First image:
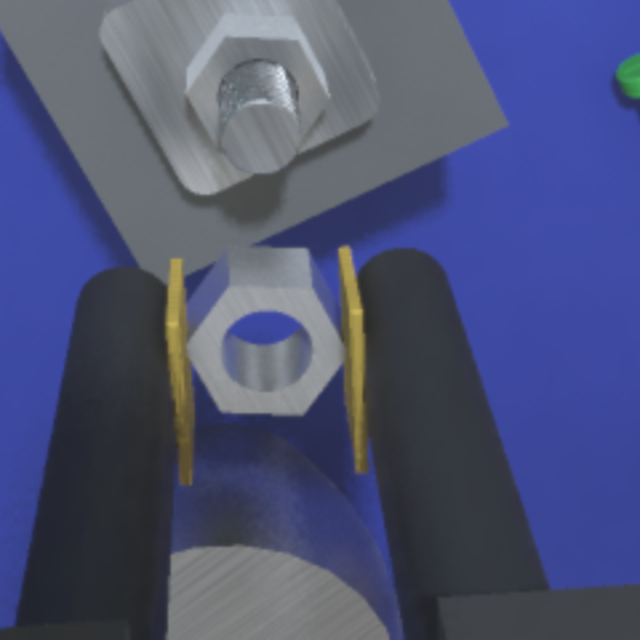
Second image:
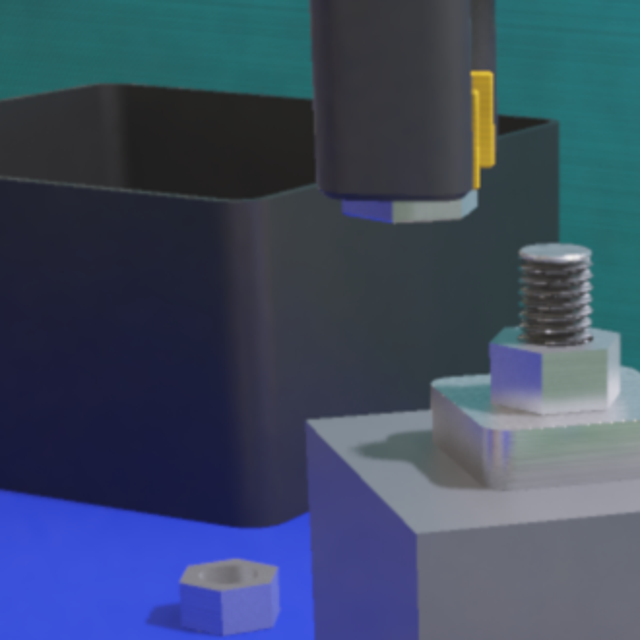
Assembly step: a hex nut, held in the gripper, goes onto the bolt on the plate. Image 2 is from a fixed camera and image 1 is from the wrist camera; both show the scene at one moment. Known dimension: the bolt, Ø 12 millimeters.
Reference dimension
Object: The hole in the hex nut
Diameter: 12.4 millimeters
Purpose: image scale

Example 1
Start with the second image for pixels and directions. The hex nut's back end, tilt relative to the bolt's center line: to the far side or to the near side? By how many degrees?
0°
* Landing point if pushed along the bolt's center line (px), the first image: (262, 284)
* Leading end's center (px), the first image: (263, 306)
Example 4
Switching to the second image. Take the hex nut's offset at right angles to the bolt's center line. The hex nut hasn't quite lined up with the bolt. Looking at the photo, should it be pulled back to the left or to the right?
It should be pulled back to the right.
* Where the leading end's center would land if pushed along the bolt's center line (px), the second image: (411, 245)
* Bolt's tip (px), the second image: (555, 250)
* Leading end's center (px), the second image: (410, 211)
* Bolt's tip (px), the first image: (261, 138)
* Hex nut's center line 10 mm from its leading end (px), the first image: (266, 350)
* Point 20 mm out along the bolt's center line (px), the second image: (554, 123)
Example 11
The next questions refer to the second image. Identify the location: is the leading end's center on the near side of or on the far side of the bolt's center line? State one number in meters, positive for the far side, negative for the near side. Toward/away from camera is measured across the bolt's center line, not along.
+0.0036
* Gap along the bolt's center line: 0.0055 m
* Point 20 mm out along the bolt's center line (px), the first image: (267, 210)
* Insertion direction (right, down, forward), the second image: [-0.02, 0.93, 0.36]
